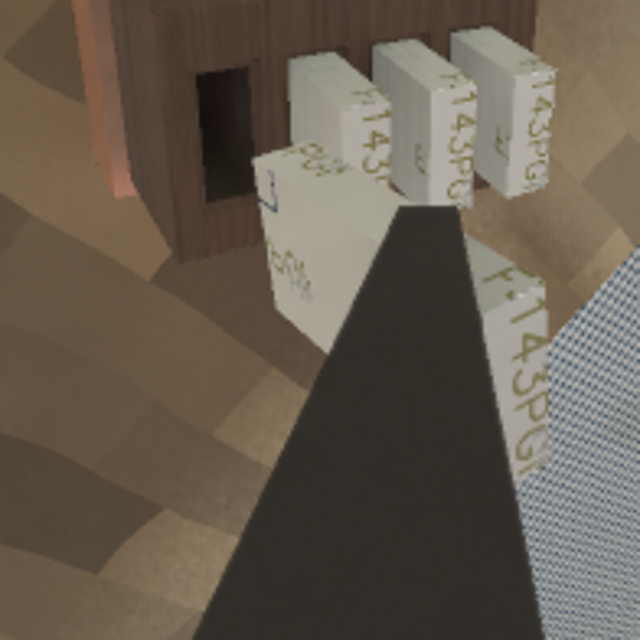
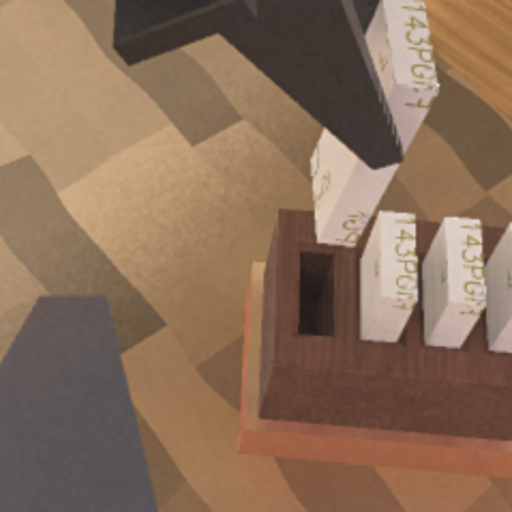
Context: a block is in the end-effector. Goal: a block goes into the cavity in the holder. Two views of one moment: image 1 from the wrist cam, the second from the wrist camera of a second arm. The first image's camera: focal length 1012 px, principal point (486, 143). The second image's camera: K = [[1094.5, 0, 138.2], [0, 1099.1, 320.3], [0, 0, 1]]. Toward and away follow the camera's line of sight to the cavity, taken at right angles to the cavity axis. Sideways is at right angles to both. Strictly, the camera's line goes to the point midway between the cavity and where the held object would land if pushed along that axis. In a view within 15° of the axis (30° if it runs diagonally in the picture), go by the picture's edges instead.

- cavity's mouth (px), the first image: (230, 139)
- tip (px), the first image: (291, 225)
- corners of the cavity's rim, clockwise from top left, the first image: (198, 77), (252, 68), (260, 196), (209, 207)
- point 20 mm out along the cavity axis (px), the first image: (264, 182)
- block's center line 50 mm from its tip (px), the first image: (470, 358)
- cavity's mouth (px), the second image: (317, 289)
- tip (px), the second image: (331, 202)
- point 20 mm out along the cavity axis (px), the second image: (328, 256)
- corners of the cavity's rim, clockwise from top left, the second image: (301, 247), (335, 250), (335, 334), (299, 330)
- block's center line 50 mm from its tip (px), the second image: (394, 72)
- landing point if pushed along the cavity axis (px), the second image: (308, 279)
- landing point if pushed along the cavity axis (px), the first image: (214, 127)
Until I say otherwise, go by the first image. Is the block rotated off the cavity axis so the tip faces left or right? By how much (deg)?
left, 9°
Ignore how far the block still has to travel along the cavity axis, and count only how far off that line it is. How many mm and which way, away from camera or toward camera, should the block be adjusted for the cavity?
4.5 mm away from the camera.
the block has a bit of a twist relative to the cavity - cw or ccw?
ccw
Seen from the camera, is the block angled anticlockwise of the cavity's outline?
Yes
